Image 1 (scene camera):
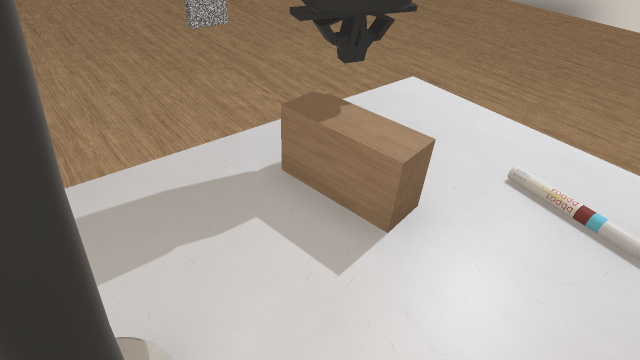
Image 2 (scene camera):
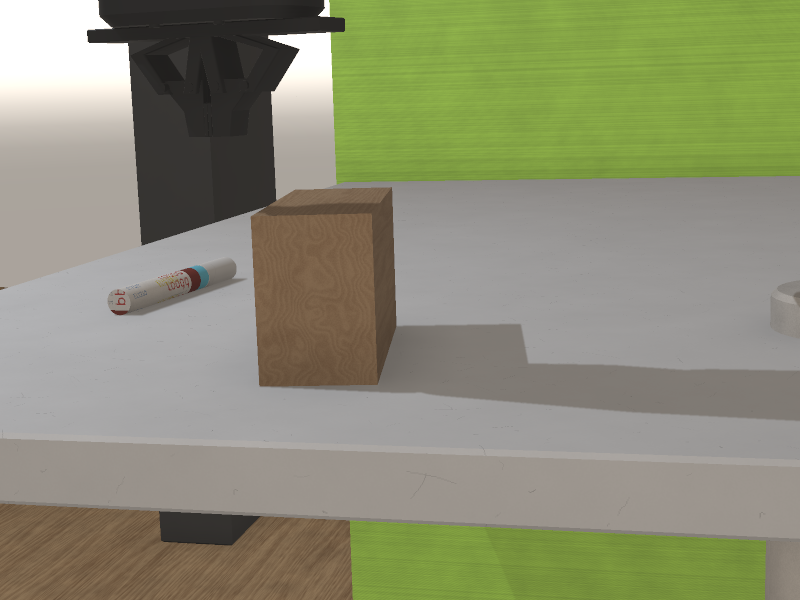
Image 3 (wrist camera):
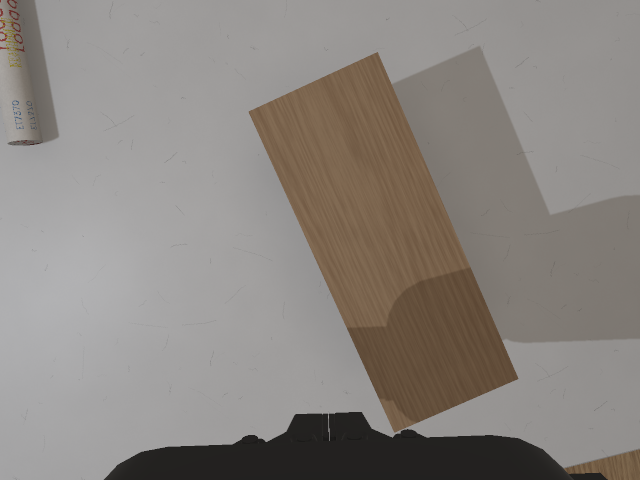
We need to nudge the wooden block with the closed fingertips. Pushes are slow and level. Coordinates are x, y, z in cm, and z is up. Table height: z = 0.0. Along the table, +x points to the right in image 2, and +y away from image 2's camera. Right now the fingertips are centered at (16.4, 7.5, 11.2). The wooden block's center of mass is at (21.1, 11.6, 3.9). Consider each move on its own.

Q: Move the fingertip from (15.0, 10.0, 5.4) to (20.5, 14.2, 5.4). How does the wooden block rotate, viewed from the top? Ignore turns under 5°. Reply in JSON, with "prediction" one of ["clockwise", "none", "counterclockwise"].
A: {"prediction": "clockwise"}

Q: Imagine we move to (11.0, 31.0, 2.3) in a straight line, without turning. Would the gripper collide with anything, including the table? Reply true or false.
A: false

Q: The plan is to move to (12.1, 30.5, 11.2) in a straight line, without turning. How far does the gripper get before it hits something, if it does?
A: All the way

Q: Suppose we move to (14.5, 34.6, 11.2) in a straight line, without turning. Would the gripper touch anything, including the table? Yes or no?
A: No
